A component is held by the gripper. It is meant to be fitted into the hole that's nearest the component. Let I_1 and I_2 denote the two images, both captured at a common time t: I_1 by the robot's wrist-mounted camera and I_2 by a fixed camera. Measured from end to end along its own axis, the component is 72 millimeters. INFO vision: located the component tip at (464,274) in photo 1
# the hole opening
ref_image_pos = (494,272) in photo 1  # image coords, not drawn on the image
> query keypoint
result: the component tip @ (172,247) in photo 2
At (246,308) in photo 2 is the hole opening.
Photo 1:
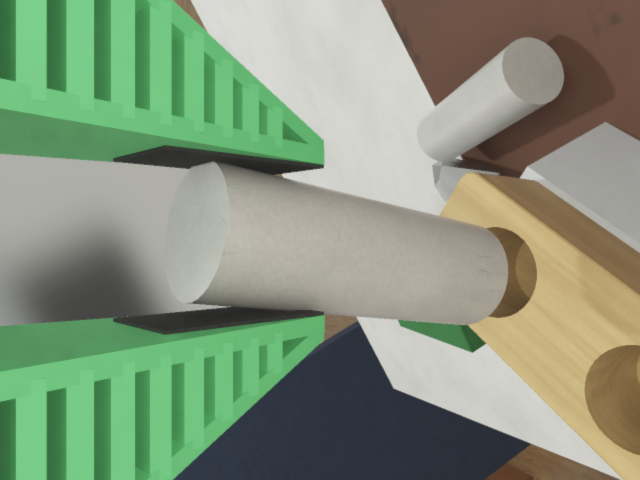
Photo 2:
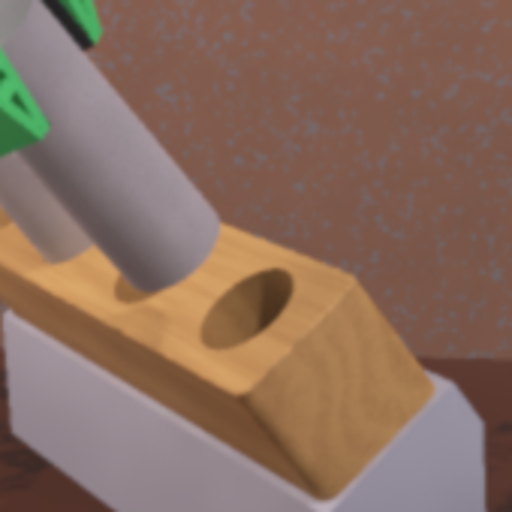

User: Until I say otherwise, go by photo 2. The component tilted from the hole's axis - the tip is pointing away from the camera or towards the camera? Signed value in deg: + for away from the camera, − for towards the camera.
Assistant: 9

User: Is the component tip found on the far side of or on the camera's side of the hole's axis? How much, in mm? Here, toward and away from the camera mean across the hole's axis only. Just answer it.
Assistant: 3.0 mm to the far side

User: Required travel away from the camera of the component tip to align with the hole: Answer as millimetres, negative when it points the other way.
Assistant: -3.0
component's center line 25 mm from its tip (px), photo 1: (391,262)
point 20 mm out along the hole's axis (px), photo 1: (450,275)
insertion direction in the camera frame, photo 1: [0.75, 0.00, 0.66]
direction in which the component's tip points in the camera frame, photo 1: [0.79, 0.14, 0.59]
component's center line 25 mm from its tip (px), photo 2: (109,174)
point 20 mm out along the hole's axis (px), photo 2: (197,245)
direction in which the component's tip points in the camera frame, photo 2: [0.53, 0.66, 0.53]
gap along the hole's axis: 22.0 mm
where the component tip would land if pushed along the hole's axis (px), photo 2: (226,316)
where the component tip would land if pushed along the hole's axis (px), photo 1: (512,270)

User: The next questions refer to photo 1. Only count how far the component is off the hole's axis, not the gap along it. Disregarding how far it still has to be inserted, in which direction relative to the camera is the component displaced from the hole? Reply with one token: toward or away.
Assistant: toward

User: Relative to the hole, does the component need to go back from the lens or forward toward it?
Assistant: Back from the lens, 5.5 mm.
